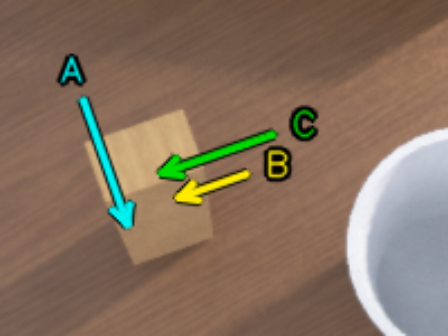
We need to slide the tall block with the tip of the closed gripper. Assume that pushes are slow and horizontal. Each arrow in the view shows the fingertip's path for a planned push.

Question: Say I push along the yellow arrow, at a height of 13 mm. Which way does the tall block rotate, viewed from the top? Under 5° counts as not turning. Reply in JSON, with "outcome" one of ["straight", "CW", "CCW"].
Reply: {"outcome": "CCW"}

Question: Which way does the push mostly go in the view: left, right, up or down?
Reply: left

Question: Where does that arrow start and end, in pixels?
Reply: From (246, 174) to (179, 197)
